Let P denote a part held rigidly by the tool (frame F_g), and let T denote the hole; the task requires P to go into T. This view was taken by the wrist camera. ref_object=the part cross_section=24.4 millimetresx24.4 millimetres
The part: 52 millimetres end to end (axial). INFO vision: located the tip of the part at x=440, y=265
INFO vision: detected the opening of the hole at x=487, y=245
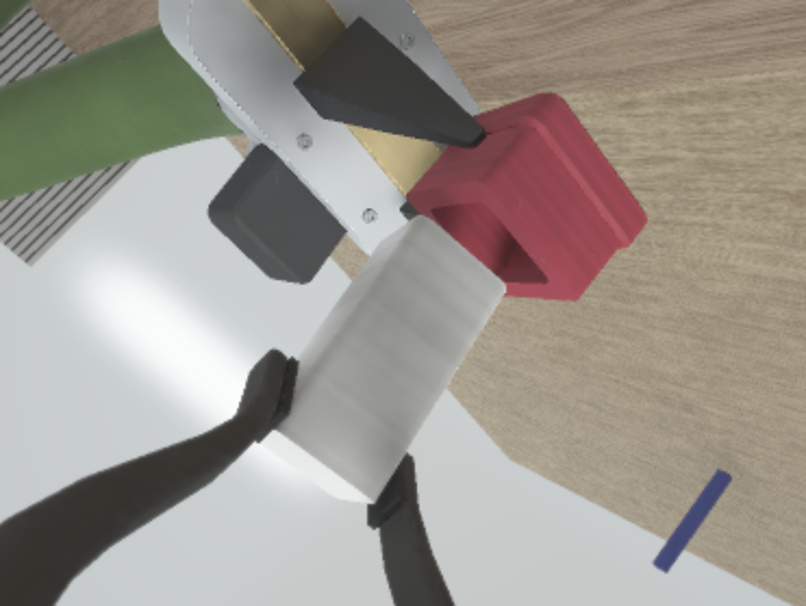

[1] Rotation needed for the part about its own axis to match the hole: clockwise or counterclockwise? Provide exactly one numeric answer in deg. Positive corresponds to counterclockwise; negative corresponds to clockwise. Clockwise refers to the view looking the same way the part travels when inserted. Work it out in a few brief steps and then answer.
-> Across its tip, its midline runs from x=397, y=229 to x=481, y=300
Matched to the hole, that would run from x=402, y=226 to x=476, y=302
So it's rolled about 10° counterclockwise
=> -10
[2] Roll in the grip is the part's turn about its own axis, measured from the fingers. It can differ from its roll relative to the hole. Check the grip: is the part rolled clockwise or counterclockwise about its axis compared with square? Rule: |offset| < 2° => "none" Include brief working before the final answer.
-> Across its tip, its midline runs from x=397, y=229 to x=481, y=300
Square in the fingers, that would run from x=399, y=228 to x=479, y=301
So it's rolled about 5° counterclockwise
=> counterclockwise
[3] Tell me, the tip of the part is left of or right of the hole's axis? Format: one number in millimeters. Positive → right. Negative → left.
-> -5.0
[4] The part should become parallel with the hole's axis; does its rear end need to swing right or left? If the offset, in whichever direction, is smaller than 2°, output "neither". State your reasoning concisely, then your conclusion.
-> Tip at x=440, y=265
50 mm back along its center line: x=310, y=459
If it were straight, that would be at x=287, y=445
The difference has a component of 26.3 px right
At about 5.08 px/mm, that's 26.3 / 5.08 = 5.2 mm
Its rear end leans asin(5.2 / 50) = 6° that way, so its tip points left
=> left
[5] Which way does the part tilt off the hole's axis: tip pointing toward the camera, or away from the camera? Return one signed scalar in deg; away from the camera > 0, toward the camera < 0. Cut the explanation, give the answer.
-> 8
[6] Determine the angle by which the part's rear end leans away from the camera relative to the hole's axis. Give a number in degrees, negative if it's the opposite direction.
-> -8
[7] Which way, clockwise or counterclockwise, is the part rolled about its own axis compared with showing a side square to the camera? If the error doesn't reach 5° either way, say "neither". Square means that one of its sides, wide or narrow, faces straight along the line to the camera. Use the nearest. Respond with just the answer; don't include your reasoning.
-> clockwise
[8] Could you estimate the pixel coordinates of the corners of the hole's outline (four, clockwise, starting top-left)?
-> x=427, y=208, x=483, y=201, x=553, y=284, x=490, y=281
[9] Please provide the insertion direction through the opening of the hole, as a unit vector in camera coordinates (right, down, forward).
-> [0.63, -0.75, 0.20]
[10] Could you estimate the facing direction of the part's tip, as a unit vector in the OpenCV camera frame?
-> [0.52, -0.78, 0.34]
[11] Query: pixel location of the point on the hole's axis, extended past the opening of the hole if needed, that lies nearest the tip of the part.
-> x=454, y=284
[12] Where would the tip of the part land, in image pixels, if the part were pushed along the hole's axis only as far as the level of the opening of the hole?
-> x=474, y=225
